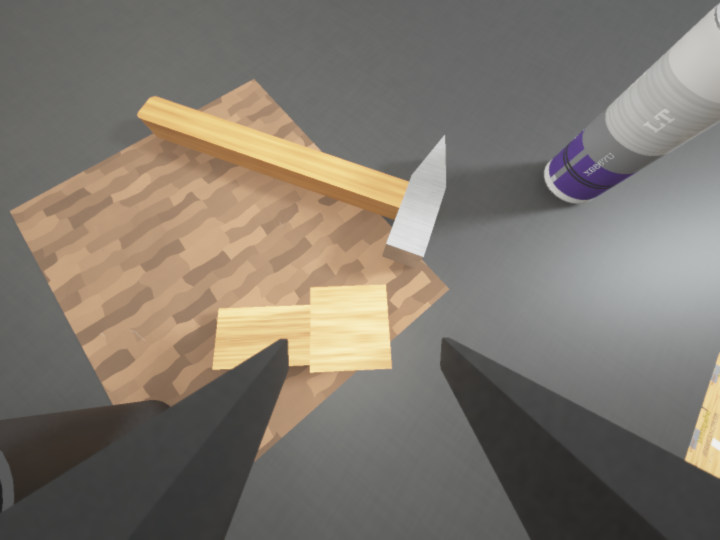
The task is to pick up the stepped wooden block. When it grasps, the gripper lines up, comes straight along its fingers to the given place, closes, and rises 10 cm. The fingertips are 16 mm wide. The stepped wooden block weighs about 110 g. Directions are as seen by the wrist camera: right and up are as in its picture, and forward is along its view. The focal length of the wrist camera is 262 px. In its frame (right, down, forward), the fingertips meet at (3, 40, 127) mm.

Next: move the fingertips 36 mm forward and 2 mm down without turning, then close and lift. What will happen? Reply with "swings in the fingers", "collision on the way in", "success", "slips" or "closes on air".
success

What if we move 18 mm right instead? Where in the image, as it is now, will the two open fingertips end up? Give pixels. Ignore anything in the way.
(326, 353) and (478, 352)

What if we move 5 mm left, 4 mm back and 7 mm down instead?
(274, 371) and (432, 370)
